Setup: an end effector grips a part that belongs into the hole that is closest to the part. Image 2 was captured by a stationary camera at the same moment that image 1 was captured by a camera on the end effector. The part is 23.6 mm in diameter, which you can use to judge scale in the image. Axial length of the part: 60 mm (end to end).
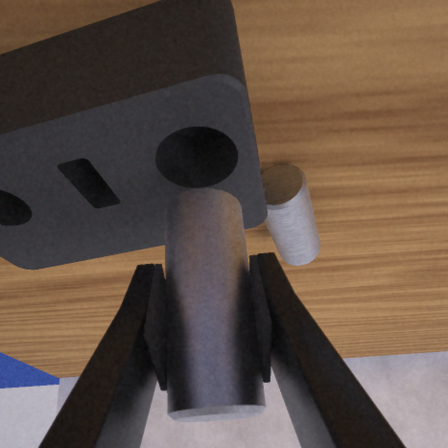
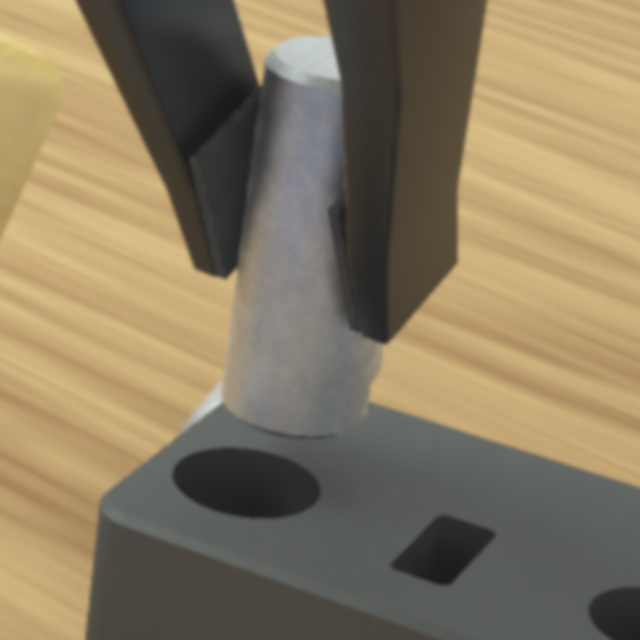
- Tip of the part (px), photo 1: [202, 210]
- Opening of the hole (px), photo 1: [197, 160]
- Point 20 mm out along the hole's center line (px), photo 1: [200, 217]
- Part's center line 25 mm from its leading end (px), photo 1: [208, 283]
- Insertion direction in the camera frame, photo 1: [-0.07, -0.91, 0.41]
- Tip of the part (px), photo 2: [292, 409]
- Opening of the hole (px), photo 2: [246, 482]
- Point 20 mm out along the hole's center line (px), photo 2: [261, 370]
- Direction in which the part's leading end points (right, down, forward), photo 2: [-0.07, 0.90, 0.43]
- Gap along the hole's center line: 9.4 mm
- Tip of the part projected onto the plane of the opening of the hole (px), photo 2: [285, 460]
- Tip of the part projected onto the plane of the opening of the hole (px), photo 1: [201, 185]
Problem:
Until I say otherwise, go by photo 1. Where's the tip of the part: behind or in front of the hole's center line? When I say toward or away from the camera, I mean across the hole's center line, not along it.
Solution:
Behind
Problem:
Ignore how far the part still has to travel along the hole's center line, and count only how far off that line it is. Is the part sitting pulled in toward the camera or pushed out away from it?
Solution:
Pushed out away from the camera, 11.0 mm.
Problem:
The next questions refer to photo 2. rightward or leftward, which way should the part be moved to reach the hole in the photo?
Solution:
leftward
